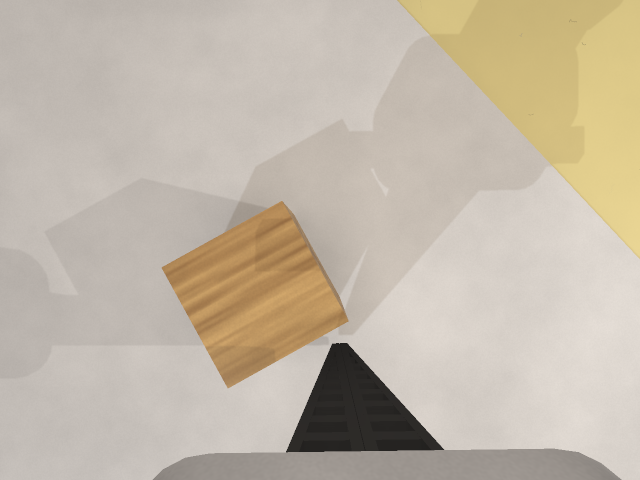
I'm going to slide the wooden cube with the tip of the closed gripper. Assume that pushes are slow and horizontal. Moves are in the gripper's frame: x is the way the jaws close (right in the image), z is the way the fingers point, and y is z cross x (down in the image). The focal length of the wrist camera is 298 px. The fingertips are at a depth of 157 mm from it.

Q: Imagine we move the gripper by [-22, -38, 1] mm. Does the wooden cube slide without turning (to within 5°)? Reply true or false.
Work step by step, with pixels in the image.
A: The push goes from [339, 347] to [297, 275].
In the image, it goes mostly up.
The center of mass is at [267, 284]. Projected to the push's height, it's at [273, 279].
The push's line passes right of the center of mass.
Pushing up, right of the center of mass, turns it counterclockwise.
Answer: false

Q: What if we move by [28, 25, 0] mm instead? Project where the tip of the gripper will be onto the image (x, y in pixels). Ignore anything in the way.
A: [393, 393]
